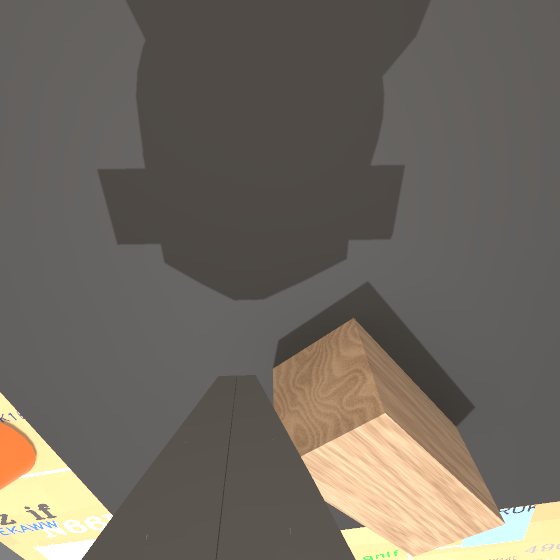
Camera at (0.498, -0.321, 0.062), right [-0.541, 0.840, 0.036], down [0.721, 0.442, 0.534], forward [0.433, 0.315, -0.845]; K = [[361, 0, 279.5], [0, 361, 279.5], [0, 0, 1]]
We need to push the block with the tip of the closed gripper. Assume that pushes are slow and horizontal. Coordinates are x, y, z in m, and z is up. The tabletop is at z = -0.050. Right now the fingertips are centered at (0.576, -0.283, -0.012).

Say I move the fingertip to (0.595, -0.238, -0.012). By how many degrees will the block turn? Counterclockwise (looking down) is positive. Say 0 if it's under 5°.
12
